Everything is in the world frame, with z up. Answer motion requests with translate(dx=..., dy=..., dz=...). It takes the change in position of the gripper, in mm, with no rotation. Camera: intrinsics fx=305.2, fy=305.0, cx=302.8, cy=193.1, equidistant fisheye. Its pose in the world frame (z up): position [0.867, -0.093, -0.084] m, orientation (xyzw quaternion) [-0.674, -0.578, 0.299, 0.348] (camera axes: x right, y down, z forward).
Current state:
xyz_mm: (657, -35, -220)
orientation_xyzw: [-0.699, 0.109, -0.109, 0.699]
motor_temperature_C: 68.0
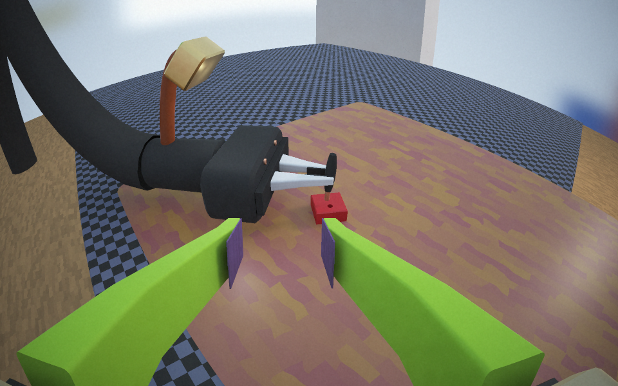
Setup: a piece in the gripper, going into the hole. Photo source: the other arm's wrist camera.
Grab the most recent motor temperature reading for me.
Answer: 68.0 C
